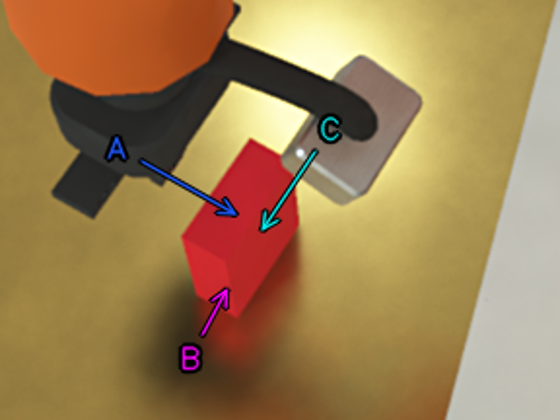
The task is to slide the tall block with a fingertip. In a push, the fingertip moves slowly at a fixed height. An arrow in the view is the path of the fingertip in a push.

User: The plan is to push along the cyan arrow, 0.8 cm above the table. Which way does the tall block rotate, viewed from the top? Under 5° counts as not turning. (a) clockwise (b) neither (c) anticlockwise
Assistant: b
